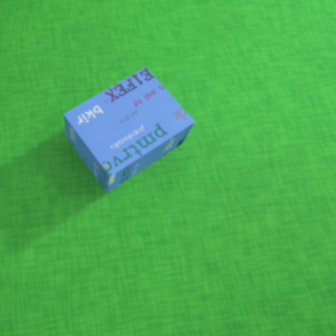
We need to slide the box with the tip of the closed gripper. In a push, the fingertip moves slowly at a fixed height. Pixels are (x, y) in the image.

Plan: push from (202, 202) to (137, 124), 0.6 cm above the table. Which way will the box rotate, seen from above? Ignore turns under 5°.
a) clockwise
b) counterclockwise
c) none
b
